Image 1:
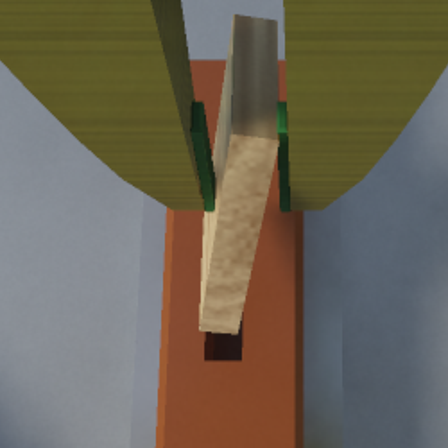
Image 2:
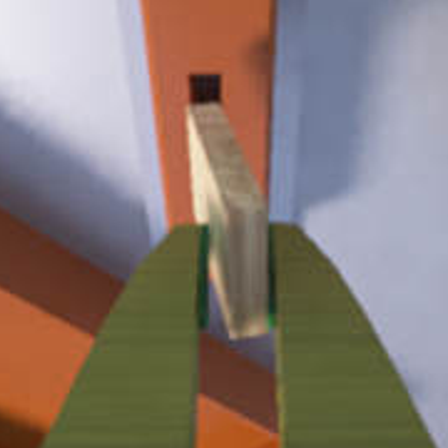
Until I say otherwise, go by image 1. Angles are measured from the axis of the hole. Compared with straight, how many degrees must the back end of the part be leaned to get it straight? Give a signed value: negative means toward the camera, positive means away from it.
-12°
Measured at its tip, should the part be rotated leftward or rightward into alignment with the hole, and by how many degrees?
Rightward, 13°
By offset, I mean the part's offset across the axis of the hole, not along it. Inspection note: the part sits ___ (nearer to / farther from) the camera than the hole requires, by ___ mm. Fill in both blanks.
Nearer to, 1.1 mm
